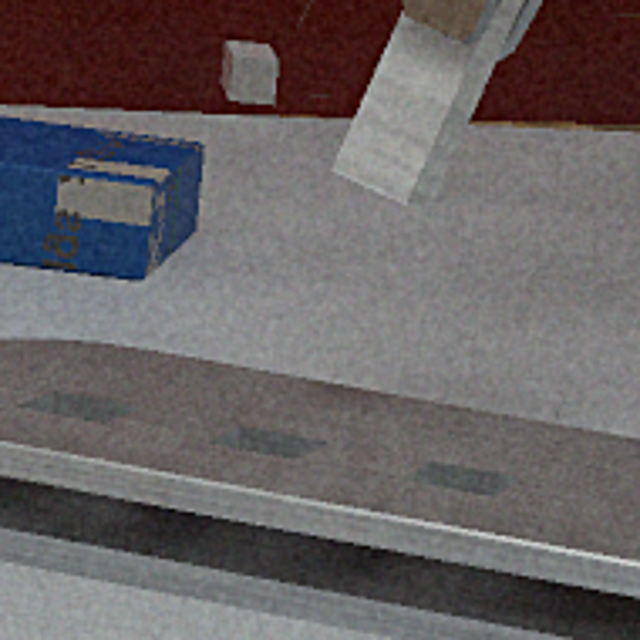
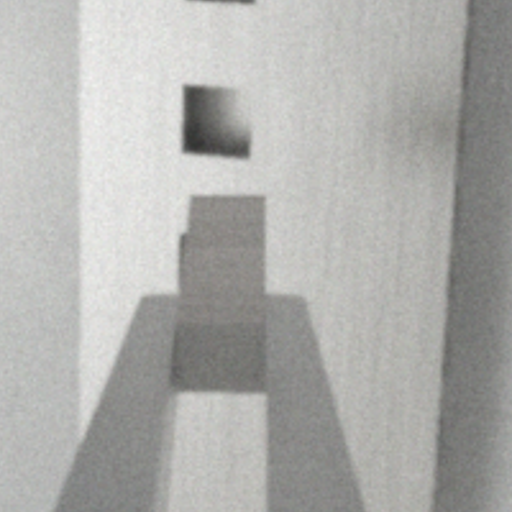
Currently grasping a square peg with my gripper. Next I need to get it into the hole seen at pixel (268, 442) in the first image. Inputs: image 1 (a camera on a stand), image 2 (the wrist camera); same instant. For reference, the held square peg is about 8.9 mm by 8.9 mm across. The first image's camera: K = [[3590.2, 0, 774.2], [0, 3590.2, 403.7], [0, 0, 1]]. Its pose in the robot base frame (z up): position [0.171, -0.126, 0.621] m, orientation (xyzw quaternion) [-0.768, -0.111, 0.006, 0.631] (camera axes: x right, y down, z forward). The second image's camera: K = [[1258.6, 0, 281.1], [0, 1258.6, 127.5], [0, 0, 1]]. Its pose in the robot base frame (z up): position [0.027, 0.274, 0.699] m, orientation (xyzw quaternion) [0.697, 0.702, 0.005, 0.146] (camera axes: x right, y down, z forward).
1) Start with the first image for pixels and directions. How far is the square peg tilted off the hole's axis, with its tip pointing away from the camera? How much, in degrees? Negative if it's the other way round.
-7
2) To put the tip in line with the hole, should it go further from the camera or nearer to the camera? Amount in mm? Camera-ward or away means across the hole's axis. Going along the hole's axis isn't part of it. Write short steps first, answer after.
The first image: tip at (379, 191), hole at (268, 442)
The second image: tip at (228, 227), hole at (216, 121)
Let g be the gap along the axis, d the offset away from the first image's camera, and s the offset to the right in the first image
s ≈ 8.8 mm
In the first image it looks 27.7 mm out along the axis: 0.97 g + 0.23 d = 27.7
In the second image it looks 6.8 mm out along the axis: 0.32 g - 0.87 d + 0.38 s = 6.8
Solving: g = 27.1 mm, d = 6.0 mm
Answer: nearer, 6.0 mm
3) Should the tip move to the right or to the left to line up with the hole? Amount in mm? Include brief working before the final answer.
Tip at (379, 191), hole at (268, 442)
Gap along the axis ≈ 27.1 mm
Pushed straight in, it lands at (352, 438)
Its miss has a component of 83.4 px to the right
Scale that way ≈ 9.45 px/mm
Offset = 83.4 / 9.45 = 8.8 mm
Answer: left, 8.8 mm
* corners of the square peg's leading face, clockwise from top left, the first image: (330, 170), (355, 178), (428, 212), (405, 205)
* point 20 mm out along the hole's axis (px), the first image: (287, 257)
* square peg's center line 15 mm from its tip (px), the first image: (438, 62)
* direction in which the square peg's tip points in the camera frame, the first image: [-0.42, 0.91, 0.04]
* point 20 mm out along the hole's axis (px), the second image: (176, 155)
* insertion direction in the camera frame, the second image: [0.20, -0.21, 0.96]
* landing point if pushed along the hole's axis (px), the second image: (274, 171)
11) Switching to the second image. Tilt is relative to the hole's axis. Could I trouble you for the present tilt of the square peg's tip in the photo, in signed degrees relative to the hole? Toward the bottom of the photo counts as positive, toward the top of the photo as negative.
-15°
